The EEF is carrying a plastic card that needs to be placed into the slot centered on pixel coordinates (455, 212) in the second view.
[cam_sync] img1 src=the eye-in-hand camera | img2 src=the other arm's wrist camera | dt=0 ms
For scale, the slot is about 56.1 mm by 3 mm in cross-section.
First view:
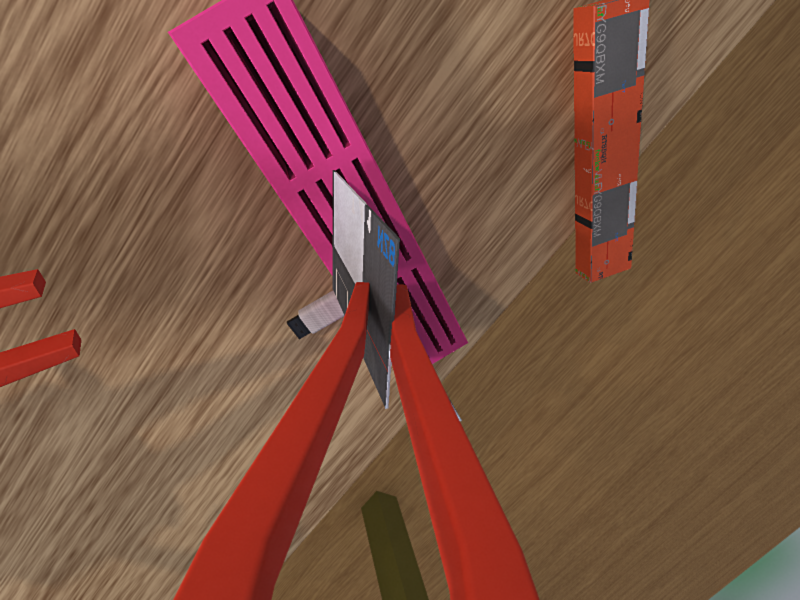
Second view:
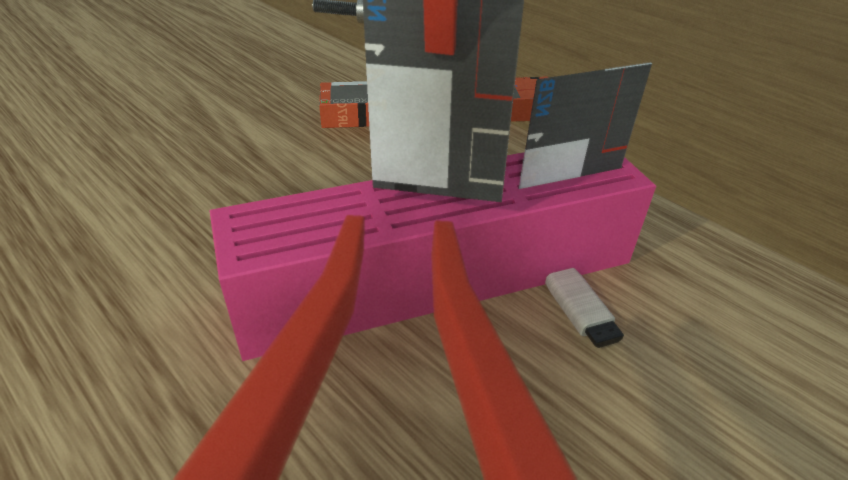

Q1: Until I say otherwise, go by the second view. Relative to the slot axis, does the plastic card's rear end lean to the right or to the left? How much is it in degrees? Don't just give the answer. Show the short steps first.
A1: Tip at (436, 194)
50 mm back along its center line: (439, 79)
If it were straight, that would be at (442, 82)
The difference has a component of 2.8 px to the left
At about 2.78 px/mm, that's 2.8 / 2.78 = 1.0 mm
Its rear end leans asin(1.0 / 50) = 1° that way, so its tip points to the right
Answer: left, 1 deg

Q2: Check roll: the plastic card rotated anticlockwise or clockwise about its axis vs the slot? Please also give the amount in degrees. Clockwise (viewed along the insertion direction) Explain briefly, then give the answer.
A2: Across its tip, its midline runs from (376, 187) to (498, 201)
Matched to the slot, that would run from (376, 206) to (492, 183)
So it's rolled about 31° clockwise
Answer: clockwise, 31 deg

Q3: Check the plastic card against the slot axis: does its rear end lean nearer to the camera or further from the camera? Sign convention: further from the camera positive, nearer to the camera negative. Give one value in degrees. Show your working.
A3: Tip at (436, 194)
50 mm back along its center line: (439, 79)
If it were straight, that would be at (442, 82)
The difference has a component of 2.8 px further from the camera
At about 1.26 px/mm, that's 2.8 / 1.26 = 2.2 mm
Its rear end leans asin(2.2 / 50) = 3° that way, so its tip points nearer to the camera
Answer: 3

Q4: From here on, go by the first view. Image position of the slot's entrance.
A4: (333, 242)

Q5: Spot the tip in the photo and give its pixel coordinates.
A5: (333, 233)

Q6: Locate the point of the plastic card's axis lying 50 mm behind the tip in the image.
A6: (360, 279)

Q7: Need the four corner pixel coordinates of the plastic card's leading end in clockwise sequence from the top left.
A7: (332, 173), (334, 173), (334, 286), (332, 286)

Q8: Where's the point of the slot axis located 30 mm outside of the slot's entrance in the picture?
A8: (344, 269)

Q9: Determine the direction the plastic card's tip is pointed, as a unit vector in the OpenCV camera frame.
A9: [-0.31, -0.44, 0.84]

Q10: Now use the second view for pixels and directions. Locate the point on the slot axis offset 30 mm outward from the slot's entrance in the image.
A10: (459, 152)

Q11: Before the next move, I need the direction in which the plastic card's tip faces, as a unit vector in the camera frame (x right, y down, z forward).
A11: [-0.01, 0.78, 0.62]

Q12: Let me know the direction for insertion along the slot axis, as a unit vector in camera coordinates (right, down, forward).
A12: [-0.03, 0.75, 0.66]

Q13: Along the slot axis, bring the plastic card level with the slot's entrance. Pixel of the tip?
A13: (435, 212)

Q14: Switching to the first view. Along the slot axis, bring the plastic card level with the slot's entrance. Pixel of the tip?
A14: (330, 225)
